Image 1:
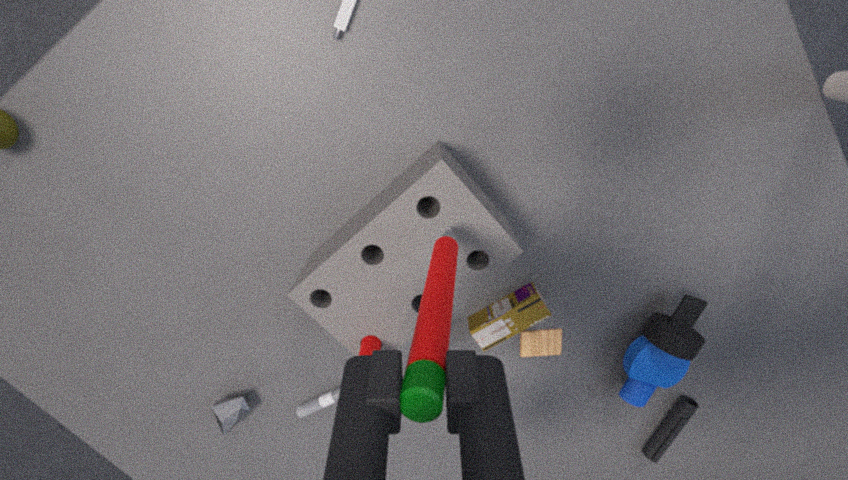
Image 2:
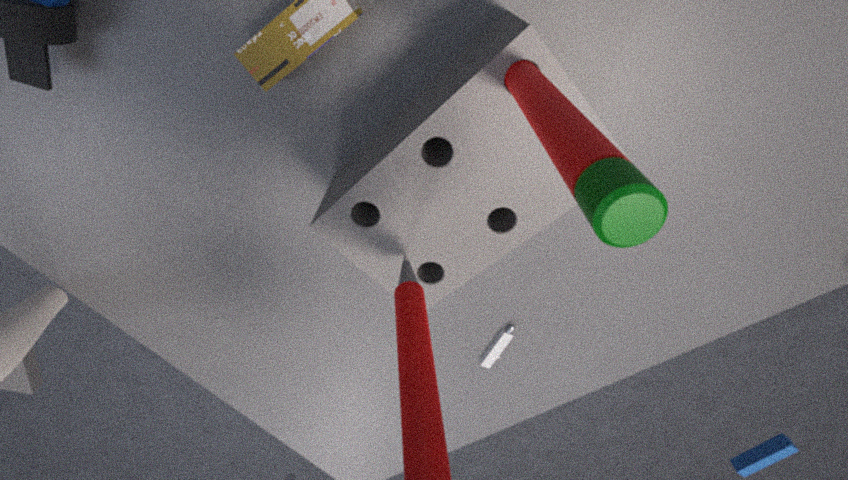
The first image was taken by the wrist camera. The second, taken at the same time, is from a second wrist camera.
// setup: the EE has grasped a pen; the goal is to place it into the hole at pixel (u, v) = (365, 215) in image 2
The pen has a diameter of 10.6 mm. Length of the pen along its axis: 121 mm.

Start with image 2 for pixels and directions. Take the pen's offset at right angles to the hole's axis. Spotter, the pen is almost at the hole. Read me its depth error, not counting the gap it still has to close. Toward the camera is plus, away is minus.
-14.3 mm

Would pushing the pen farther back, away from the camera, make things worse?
Yes

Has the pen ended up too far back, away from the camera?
Yes

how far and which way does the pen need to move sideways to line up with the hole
18.0 mm left

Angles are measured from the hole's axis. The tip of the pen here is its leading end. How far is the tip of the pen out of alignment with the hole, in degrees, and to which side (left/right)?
6.0 degrees, left

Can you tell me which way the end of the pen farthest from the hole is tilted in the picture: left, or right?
Right

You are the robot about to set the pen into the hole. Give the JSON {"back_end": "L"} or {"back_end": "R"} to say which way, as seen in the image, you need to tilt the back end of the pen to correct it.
{"back_end": "L"}
